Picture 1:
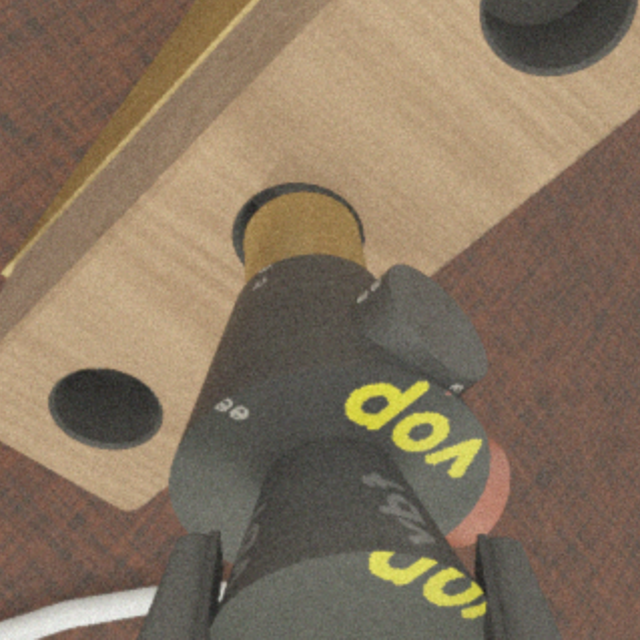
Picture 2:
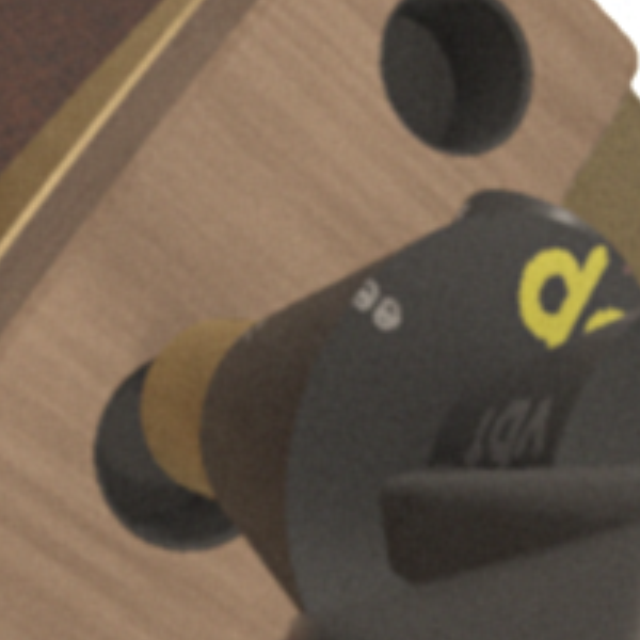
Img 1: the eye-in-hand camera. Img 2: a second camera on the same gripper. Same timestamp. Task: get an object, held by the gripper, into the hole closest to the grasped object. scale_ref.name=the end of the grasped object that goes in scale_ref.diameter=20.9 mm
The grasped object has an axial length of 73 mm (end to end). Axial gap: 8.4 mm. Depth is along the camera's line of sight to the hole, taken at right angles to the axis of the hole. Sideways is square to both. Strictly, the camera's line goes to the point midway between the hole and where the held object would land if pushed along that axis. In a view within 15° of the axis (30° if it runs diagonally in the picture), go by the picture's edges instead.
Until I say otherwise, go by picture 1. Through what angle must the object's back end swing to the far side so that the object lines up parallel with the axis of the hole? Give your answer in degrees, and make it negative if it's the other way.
-1
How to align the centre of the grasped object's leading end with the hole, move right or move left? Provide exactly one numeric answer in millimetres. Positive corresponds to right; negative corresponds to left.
-0.6
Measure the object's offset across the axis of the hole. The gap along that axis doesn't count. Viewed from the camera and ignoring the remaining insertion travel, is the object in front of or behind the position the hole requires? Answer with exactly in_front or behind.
in_front
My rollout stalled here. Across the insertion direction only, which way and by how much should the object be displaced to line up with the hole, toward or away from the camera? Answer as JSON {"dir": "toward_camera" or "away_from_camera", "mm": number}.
{"dir": "away_from_camera", "mm": 6.7}
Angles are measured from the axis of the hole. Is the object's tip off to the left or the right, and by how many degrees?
The left, 6°
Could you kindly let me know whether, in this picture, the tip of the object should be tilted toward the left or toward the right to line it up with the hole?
The tip should be tilted toward the right.
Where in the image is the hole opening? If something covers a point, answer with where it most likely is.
[298, 238]
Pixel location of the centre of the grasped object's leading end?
[301, 236]
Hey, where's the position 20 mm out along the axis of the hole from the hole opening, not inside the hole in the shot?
[293, 306]
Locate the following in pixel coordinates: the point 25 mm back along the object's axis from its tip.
[313, 334]
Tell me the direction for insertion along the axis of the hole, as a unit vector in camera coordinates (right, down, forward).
[0.04, -0.50, 0.86]
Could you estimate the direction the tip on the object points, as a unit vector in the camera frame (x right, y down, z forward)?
[-0.07, -0.53, 0.85]
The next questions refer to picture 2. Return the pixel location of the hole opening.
[193, 452]
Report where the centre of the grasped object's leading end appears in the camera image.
[219, 405]
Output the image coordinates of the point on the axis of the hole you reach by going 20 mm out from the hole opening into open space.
[252, 476]
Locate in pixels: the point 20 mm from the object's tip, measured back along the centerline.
[306, 426]
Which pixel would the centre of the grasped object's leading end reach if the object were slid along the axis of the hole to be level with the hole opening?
[195, 398]
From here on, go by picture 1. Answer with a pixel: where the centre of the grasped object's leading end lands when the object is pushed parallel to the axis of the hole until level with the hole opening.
[303, 210]
